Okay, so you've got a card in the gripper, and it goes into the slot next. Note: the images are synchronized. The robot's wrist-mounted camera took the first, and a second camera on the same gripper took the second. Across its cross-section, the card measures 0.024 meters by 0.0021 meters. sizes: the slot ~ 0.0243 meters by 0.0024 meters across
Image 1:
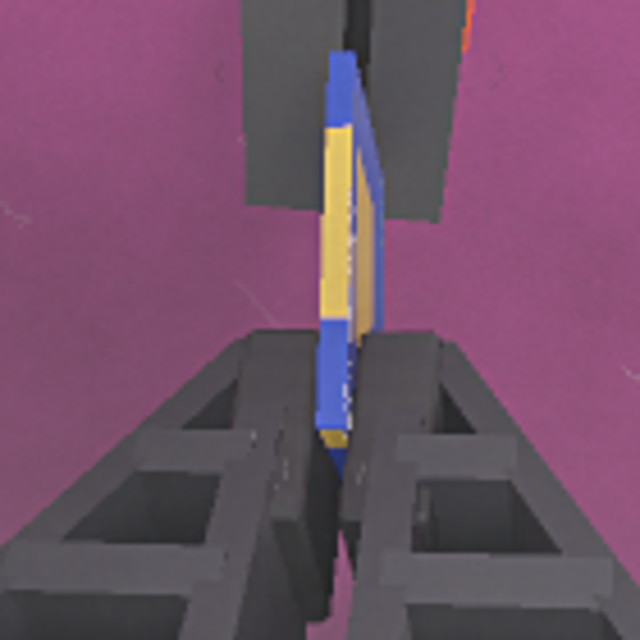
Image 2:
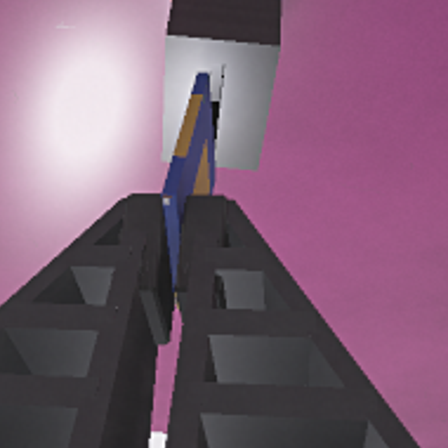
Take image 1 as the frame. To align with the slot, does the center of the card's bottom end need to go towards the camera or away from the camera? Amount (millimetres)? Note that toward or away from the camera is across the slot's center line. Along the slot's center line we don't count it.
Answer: away, 0.4 mm
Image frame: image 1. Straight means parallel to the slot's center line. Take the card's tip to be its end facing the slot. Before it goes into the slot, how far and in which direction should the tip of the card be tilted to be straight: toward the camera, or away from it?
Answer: 12° away from the camera
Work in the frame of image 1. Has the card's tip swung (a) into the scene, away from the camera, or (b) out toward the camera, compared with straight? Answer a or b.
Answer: b
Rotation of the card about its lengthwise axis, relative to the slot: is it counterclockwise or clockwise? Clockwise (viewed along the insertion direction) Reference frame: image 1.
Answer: counterclockwise
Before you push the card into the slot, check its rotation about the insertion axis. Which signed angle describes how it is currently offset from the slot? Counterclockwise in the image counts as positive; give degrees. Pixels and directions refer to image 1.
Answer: +8°
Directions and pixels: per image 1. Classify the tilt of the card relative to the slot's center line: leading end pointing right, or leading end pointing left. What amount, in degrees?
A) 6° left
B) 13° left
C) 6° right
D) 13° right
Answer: A
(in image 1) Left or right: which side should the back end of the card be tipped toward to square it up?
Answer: Left
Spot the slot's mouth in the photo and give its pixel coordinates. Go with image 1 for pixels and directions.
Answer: [354, 92]
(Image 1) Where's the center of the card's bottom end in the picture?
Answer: [358, 122]
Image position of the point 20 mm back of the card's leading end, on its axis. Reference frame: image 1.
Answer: [354, 331]
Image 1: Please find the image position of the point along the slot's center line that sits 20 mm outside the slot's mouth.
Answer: [329, 265]
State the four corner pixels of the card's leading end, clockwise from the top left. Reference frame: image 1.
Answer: [329, 51], [354, 49], [384, 182], [362, 183]
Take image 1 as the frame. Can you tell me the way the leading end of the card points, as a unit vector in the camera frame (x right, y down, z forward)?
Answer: [0.00, -0.84, 0.55]
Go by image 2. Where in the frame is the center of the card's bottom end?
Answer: [207, 125]
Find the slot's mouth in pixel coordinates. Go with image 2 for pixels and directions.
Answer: [213, 108]
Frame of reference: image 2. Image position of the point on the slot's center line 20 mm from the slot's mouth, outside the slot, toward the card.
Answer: [205, 197]
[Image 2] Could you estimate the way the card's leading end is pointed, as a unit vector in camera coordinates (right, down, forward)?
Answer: [0.14, -0.51, 0.85]
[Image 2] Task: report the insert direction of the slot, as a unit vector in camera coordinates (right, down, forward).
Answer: [0.07, -0.69, 0.72]
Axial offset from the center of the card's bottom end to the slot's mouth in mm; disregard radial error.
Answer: 4.0 mm
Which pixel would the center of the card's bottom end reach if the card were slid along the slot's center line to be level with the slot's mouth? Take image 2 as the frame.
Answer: [209, 109]
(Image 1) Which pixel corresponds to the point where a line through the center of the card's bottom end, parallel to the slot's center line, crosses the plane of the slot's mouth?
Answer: [362, 90]
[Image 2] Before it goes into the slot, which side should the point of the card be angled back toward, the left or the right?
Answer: It should be angled back toward the left.
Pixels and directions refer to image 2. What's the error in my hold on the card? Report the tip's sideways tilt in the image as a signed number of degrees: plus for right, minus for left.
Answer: 5°
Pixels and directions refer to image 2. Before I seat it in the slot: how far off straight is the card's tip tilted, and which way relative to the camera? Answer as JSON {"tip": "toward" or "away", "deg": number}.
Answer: {"tip": "away", "deg": 13}
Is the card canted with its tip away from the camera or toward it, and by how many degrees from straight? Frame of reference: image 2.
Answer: Tip away from the camera, 13°
